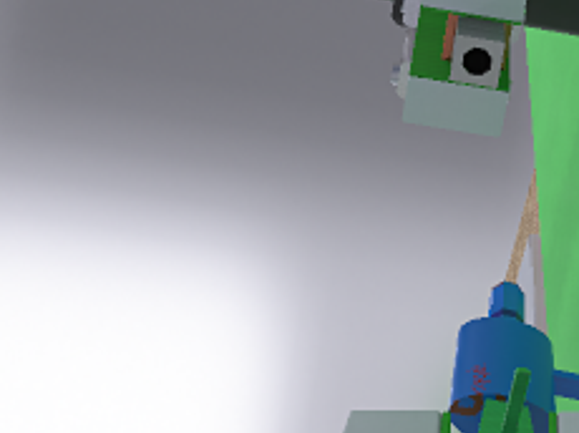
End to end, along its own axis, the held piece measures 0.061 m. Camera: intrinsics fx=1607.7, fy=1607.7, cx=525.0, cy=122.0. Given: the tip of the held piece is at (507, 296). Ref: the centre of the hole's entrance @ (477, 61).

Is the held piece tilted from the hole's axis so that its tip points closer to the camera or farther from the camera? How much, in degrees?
farther, 3 degrees
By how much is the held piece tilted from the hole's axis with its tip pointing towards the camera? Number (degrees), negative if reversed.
-3
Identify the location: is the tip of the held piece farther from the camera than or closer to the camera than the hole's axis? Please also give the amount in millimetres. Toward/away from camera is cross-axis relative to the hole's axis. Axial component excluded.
farther, 8.0 mm
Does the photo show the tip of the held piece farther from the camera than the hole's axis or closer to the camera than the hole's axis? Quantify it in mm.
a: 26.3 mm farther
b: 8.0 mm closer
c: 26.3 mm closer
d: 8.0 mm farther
d
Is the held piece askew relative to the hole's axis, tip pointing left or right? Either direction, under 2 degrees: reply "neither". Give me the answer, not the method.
neither
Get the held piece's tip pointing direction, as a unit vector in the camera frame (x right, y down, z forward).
[0.00, -0.29, 0.96]
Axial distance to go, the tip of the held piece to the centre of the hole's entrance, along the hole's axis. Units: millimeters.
68.0 mm
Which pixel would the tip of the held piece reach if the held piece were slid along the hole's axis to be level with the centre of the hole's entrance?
(504, 110)
